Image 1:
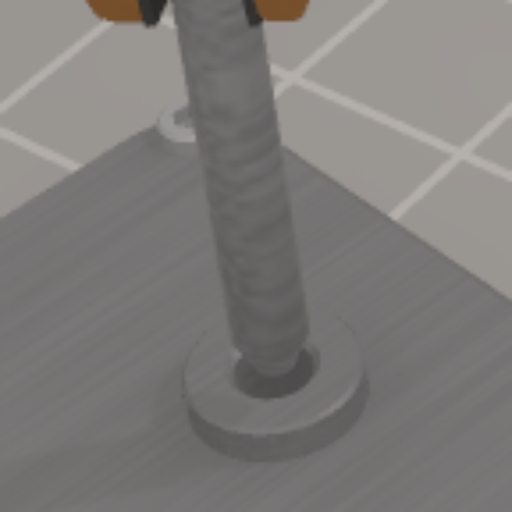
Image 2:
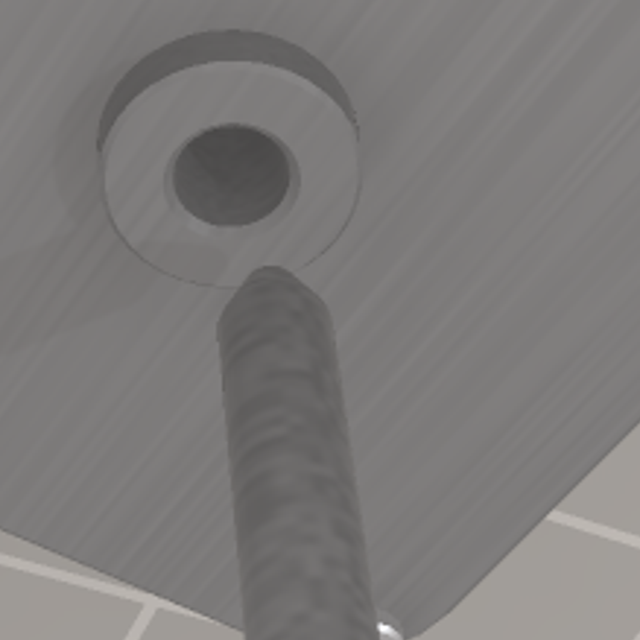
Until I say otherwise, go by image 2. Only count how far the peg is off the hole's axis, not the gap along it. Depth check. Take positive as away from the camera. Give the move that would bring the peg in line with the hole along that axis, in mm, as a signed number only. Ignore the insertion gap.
-4.5

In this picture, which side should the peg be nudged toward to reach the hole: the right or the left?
It should be nudged toward the left.
